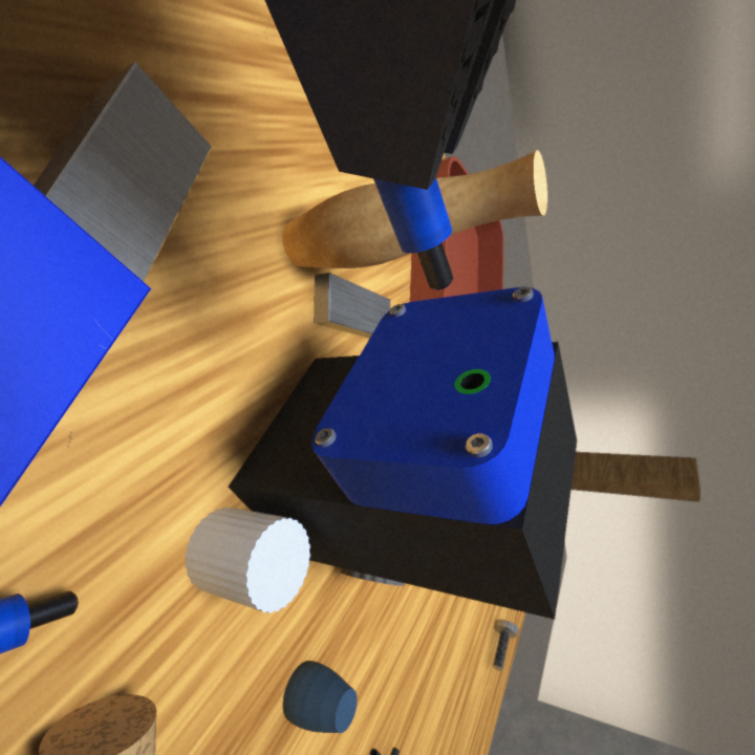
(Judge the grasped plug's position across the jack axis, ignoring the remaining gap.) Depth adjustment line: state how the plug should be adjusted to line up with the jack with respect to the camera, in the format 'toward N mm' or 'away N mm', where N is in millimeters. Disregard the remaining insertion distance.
toward 3.2 mm
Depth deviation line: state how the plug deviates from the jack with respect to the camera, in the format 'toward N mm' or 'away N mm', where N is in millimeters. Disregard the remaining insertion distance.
away 3.2 mm
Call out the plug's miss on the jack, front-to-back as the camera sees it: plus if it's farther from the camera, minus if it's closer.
+3.2 mm
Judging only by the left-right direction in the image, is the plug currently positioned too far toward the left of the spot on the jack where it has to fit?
No
